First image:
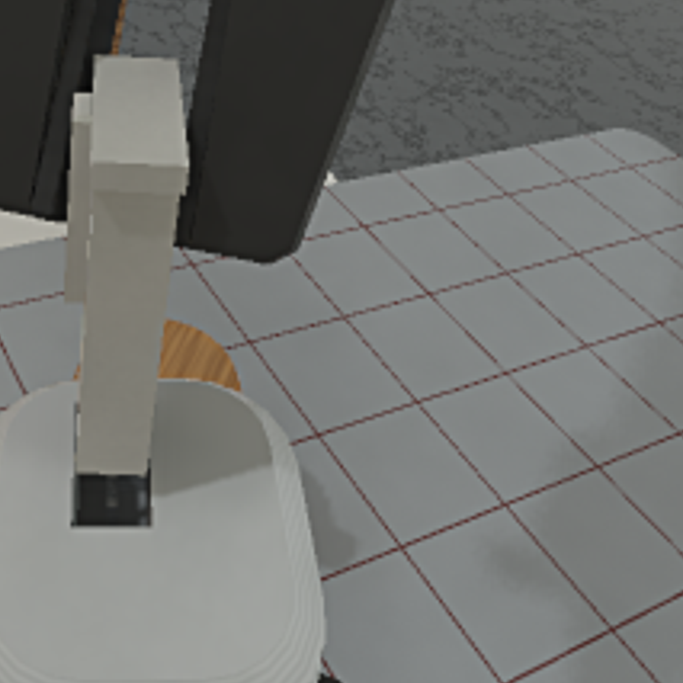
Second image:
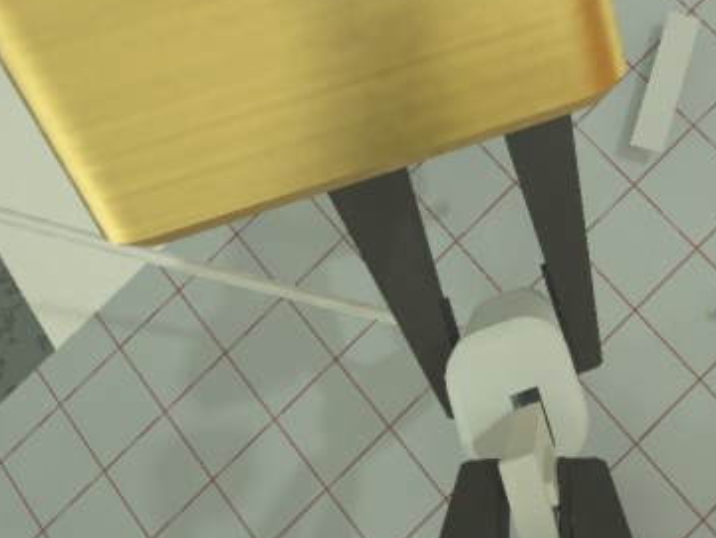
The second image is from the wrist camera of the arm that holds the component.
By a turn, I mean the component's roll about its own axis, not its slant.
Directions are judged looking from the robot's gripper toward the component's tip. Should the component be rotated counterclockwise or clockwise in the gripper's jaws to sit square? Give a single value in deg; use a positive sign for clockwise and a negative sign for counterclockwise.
18

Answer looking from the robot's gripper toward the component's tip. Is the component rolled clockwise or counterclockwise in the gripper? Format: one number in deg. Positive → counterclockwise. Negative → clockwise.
18

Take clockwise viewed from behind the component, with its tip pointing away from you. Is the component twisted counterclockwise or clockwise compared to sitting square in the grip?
Counterclockwise

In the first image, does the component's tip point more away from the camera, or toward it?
Away

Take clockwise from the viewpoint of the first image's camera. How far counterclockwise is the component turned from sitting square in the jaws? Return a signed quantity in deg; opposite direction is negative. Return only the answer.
18
